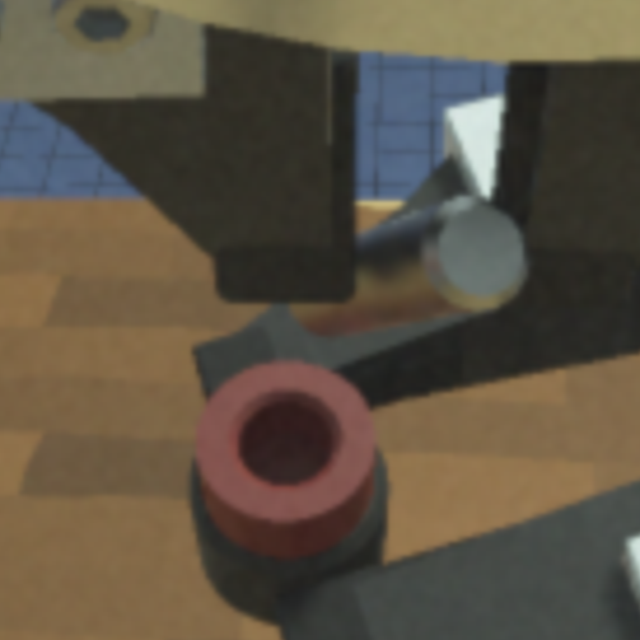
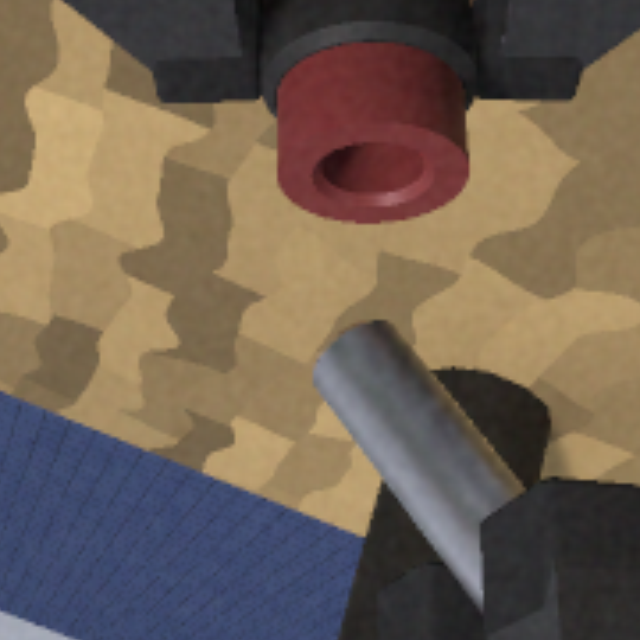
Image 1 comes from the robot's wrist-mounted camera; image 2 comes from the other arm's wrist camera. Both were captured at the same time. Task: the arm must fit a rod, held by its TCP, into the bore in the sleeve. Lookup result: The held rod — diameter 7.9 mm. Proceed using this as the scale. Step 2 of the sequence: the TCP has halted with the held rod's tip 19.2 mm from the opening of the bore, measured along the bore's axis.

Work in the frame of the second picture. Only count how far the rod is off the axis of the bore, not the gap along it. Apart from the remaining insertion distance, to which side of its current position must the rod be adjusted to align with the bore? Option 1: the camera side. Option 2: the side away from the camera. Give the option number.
2
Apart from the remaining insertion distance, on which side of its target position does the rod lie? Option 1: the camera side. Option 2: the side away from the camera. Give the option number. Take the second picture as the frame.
1
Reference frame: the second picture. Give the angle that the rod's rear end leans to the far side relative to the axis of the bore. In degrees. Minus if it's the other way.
-10
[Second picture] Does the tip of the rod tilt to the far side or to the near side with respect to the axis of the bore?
far side
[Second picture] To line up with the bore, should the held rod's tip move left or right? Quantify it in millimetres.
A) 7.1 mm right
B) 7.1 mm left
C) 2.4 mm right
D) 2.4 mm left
C
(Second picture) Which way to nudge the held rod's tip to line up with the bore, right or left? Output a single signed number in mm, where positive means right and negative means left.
+2.4
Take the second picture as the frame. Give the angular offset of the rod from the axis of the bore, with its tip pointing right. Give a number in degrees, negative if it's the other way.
-31
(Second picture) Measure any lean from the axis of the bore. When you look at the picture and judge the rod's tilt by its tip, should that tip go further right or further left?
The tip should go further right.
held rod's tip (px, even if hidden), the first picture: [327, 292]
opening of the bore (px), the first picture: [285, 439]
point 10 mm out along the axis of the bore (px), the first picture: [281, 386]
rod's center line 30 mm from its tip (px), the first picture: [458, 257]
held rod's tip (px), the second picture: [349, 349]
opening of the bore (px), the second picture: [373, 175]
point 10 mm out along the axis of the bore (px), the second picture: [376, 275]
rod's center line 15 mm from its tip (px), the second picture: [457, 490]
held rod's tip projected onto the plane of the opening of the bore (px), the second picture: [344, 144]
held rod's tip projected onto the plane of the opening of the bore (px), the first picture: [329, 401]
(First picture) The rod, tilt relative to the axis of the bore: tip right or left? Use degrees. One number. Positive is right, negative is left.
-17
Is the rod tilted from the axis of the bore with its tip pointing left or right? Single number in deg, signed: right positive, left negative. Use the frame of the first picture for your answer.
-17
